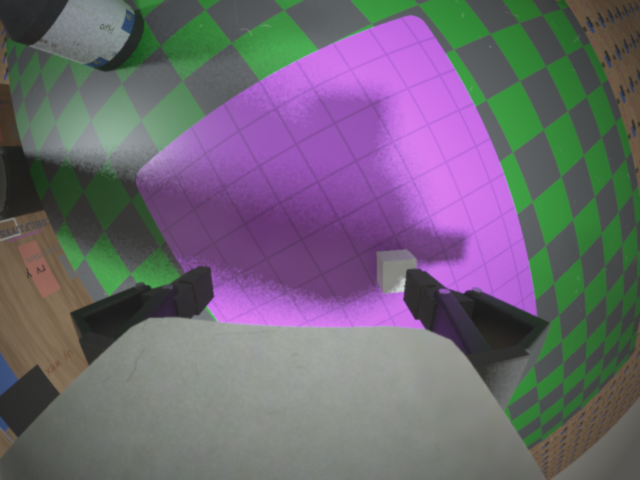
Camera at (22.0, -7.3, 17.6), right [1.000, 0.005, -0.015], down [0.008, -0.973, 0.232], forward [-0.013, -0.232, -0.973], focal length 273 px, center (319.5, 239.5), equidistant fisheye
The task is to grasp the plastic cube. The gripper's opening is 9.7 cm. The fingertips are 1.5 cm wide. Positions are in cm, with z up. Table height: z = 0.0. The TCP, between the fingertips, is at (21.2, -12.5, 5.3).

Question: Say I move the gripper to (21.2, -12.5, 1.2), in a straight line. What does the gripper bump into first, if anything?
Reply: The plastic cube

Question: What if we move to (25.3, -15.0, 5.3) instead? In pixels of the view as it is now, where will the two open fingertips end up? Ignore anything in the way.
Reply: (292, 330) and (464, 324)

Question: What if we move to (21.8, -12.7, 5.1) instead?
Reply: (225, 286) and (413, 288)
